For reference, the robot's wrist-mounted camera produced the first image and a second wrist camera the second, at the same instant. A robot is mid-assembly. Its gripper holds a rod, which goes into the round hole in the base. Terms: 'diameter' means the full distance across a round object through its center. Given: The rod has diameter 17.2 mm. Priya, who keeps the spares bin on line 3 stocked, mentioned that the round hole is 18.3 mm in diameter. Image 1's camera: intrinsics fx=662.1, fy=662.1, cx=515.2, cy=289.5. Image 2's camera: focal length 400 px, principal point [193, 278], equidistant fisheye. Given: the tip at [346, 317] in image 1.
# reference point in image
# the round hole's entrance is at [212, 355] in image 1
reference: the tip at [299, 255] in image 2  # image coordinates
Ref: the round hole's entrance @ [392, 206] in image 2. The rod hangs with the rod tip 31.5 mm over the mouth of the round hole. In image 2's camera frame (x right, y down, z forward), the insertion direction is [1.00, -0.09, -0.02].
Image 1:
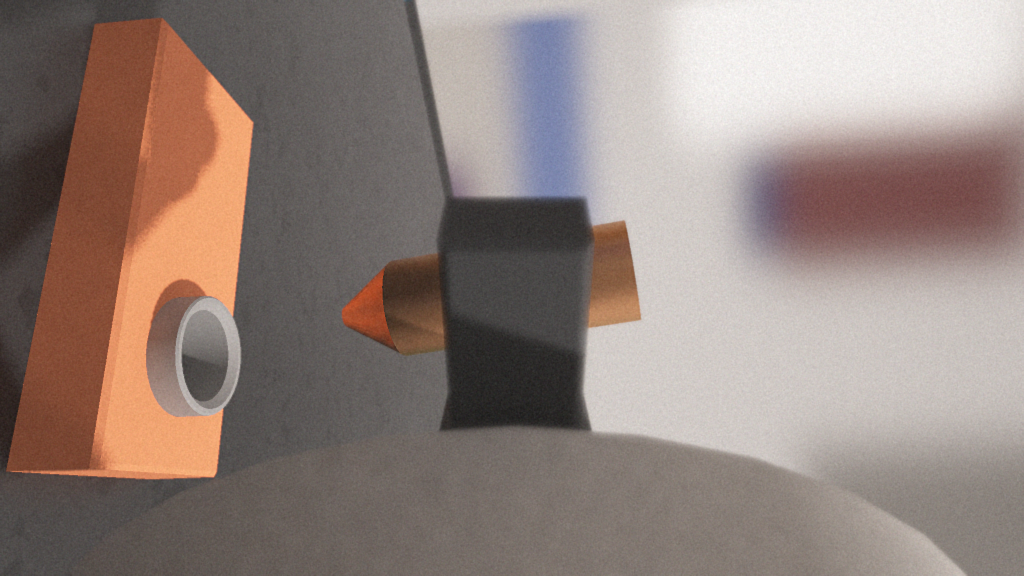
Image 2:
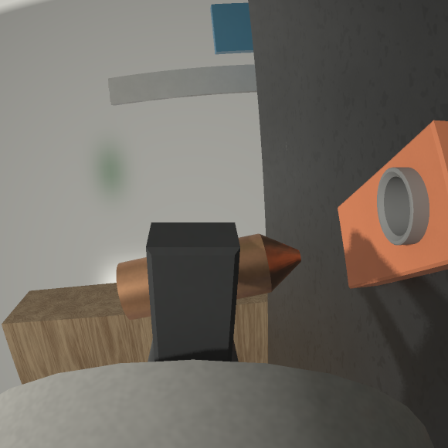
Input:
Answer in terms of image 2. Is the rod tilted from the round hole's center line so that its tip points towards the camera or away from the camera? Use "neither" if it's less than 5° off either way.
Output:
neither

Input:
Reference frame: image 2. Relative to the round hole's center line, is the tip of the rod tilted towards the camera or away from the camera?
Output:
Towards

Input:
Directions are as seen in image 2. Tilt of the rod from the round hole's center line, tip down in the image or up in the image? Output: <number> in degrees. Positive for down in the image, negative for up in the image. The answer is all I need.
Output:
-7

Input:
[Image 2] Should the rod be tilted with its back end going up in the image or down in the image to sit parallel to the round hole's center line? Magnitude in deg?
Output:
7° up
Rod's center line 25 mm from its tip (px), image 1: [480, 295]
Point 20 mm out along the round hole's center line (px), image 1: [309, 350]
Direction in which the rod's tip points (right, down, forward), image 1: [-0.98, 0.16, 0.15]
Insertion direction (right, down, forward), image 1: [-1.00, 0.06, 0.08]
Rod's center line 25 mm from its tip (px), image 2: [214, 273]
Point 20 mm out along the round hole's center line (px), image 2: [333, 209]
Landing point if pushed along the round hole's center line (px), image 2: [395, 247]
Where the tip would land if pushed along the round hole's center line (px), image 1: [178, 326]
